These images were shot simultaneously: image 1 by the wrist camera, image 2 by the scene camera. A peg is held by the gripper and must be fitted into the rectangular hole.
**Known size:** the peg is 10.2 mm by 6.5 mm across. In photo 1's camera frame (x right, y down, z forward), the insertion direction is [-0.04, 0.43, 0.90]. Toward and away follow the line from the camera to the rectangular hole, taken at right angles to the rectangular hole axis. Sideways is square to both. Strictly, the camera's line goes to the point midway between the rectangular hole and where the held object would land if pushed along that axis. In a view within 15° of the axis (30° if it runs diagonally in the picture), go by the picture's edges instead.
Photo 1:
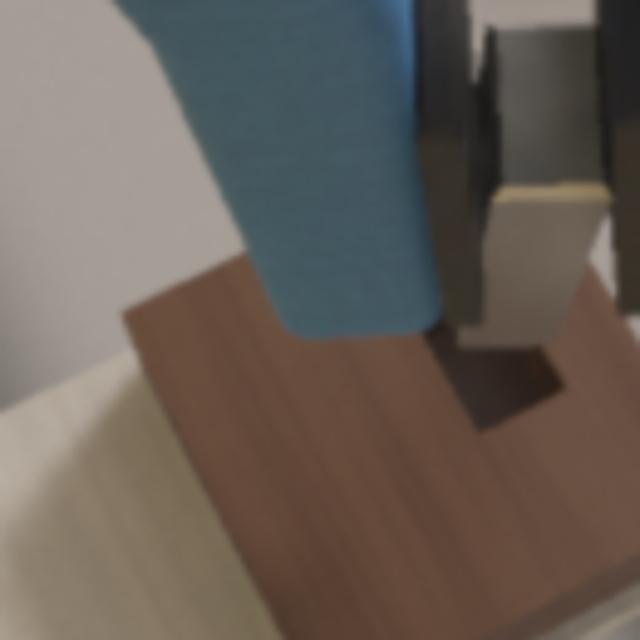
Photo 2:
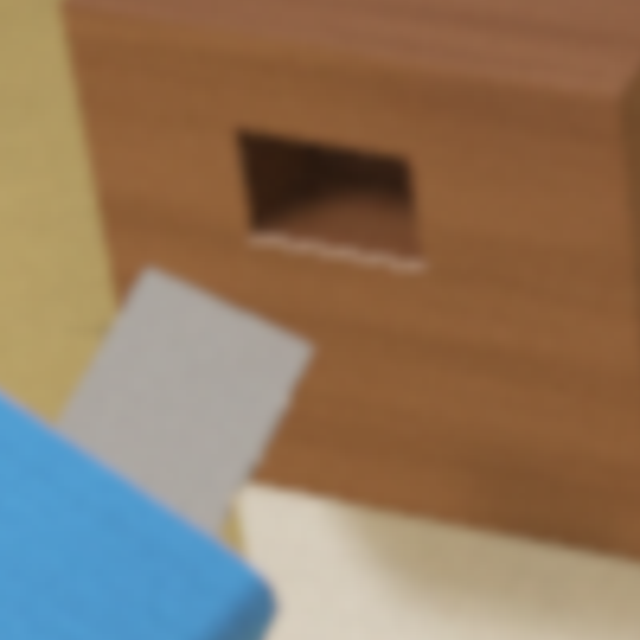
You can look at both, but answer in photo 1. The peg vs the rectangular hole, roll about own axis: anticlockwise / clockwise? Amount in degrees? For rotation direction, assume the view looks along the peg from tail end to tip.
clockwise, 26 deg
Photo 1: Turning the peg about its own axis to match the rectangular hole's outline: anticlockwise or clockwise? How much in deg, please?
anticlockwise, 26 deg
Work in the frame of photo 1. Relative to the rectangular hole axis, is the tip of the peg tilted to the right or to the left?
left
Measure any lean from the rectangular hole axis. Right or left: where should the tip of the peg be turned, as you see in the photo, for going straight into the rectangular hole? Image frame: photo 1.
right
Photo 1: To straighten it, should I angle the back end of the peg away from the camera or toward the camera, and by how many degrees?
Away from the camera, 7 degrees
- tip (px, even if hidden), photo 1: (504, 277)
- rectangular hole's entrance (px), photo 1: (486, 350)
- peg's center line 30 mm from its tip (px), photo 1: (538, 146)
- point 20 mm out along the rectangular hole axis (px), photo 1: (493, 252)
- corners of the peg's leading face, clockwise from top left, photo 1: (464, 217), (538, 215), (544, 339), (468, 340)
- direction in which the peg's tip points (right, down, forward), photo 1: [-0.07, 0.32, 0.95]
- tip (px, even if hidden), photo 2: (217, 338)
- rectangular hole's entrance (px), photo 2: (329, 198)
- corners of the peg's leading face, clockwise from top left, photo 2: (157, 272), (303, 342), (276, 403), (132, 335)
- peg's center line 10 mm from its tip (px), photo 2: (157, 448)
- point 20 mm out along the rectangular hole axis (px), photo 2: (175, 389)
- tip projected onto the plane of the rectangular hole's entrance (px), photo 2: (336, 190)
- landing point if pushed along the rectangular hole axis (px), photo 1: (497, 352)
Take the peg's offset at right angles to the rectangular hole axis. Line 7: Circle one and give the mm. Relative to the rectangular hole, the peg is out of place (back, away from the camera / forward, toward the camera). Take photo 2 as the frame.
Forward, toward the camera, 0.9 mm
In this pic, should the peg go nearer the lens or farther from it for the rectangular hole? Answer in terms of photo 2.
Farther
